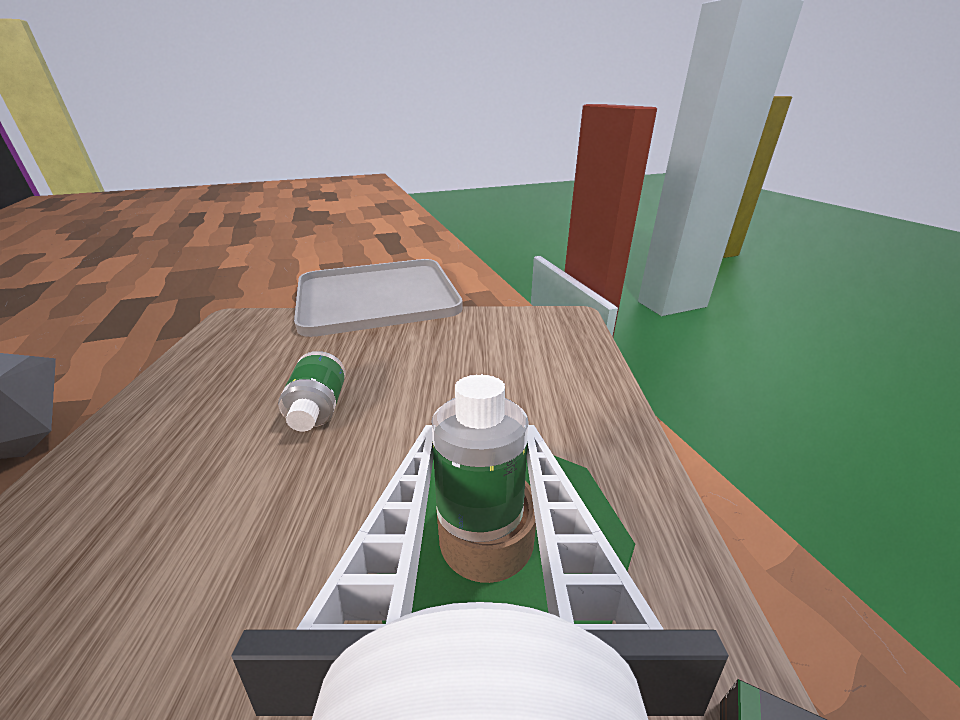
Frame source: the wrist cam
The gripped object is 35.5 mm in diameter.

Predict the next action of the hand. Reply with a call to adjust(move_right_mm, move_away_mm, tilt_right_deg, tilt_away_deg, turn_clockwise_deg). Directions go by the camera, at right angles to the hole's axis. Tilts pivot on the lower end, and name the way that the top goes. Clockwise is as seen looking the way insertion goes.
adjust(3.0, 14.7, 0, -7, 0)
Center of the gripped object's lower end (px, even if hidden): [479, 510]
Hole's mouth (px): [486, 503]
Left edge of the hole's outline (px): [445, 503]
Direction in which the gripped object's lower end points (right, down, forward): [0.00, 0.90, 0.43]
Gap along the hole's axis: 14 mm
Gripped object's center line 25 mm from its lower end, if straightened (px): [479, 467]
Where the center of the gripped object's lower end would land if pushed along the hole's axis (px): [480, 531]
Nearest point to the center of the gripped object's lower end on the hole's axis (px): [487, 482]
